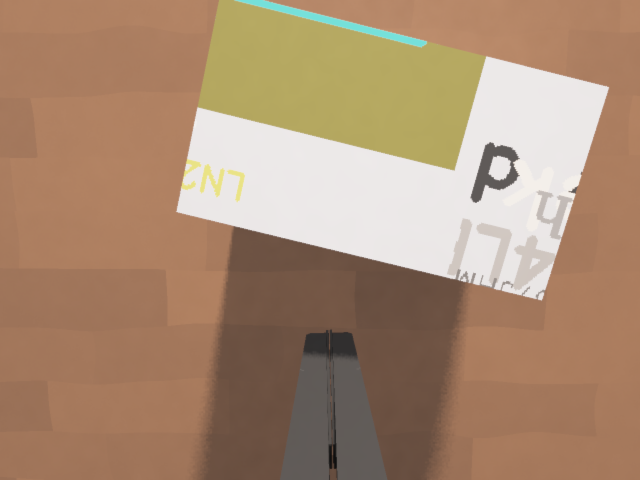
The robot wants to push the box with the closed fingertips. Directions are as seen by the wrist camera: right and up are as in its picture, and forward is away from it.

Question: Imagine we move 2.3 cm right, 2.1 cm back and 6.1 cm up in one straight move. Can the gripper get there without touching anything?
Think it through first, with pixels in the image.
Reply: Path of the gripper's tip: [329, 344] to [422, 123]
Height above the table: 3.9 cm to 5.2 cm
After 2.7 cm, a finger hits the box at [387, 252].
Answer: No.

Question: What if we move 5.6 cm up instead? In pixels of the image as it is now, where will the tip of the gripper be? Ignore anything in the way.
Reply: [329, 160]

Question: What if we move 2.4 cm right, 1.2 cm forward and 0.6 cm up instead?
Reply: [399, 318]

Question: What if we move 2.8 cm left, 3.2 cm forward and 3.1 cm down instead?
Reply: [252, 404]

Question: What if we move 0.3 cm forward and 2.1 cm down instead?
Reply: [329, 409]

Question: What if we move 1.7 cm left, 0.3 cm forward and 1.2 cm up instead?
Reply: [272, 302]

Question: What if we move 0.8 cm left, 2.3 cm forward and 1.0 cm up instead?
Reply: [304, 300]

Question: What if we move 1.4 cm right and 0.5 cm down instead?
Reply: [376, 362]
